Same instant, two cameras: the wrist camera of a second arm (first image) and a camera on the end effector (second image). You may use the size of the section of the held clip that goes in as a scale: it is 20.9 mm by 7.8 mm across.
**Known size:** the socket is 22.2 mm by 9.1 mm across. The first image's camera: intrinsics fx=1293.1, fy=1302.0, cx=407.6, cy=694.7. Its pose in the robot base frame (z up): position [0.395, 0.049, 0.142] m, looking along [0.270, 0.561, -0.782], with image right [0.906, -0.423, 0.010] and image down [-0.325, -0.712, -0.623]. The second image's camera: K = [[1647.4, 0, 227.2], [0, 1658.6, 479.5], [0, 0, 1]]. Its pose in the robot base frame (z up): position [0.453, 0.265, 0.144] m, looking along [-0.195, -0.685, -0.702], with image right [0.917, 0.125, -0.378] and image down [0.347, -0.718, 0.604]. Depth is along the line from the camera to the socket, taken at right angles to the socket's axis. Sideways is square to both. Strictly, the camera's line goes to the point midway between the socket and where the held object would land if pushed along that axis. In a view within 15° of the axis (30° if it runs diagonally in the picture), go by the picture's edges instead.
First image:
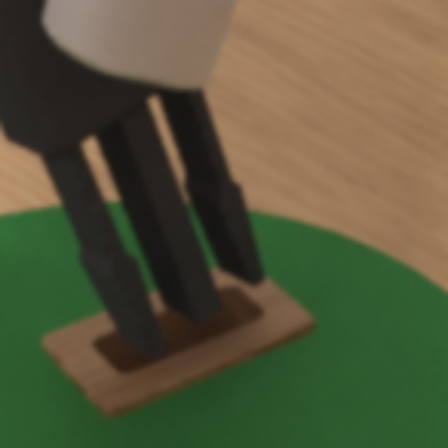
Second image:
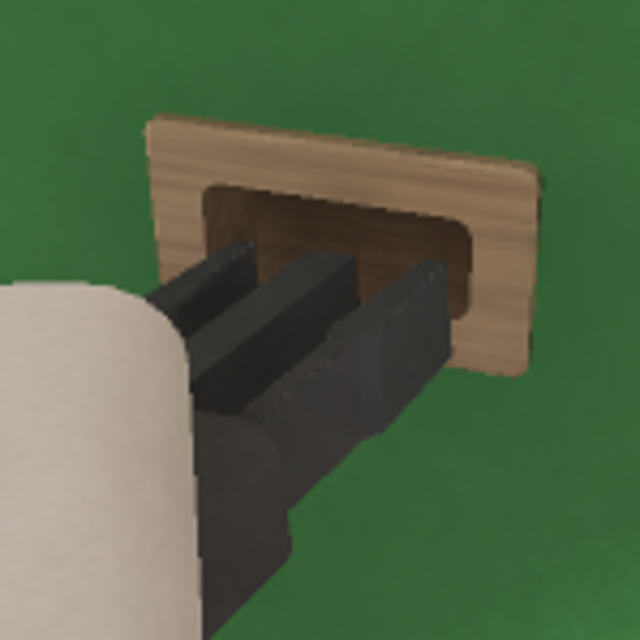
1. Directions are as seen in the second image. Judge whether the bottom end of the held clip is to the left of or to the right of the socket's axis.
right

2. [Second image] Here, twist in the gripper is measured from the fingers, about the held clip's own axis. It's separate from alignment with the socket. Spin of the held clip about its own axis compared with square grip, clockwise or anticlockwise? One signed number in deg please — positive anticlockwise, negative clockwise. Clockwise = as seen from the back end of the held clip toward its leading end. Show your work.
Across its leading end, its midline runs from (334, 250) to (344, 344)
Square in the fingers, that would run from (347, 253) to (332, 341)
So it's rolled about 16° anticlockwise
So: +16

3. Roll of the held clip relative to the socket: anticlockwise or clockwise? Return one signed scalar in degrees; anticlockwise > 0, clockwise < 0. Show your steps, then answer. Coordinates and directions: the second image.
Across its leading end, its midline runs from (334, 250) to (344, 344)
Matched to the socket, that would run from (341, 251) to (337, 343)
So it's rolled about 8° anticlockwise
So: +8

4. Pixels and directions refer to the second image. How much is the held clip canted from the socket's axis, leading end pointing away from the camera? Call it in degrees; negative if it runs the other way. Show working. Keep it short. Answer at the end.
Leading end at (339, 298)
10 mm back along its center line: (273, 351)
If it were straight, that would be at (294, 370)
The difference has a component of 2.7 px nearer to the camera
At about 10.41 px/mm, that's 2.7 / 10.41 = 0.3 mm
Its back end leans asin(0.3 / 10) = 2° that way, so its leading end points further from the camera
So: +2

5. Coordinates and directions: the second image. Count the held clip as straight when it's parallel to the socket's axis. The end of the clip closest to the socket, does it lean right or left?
It leans right.
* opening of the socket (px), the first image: (179, 327)
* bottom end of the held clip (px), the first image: (194, 309)
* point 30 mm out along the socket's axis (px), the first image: (145, 101)
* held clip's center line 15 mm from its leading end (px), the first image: (153, 204)
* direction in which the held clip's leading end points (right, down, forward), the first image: [0.20, 0.61, 0.77]
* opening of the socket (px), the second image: (333, 252)
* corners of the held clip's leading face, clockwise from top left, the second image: (231, 239), (446, 261), (452, 359), (243, 330)
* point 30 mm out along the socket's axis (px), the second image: (181, 485)
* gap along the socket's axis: 3.2 mm
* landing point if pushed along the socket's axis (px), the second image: (353, 276)
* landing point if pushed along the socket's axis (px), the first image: (197, 331)
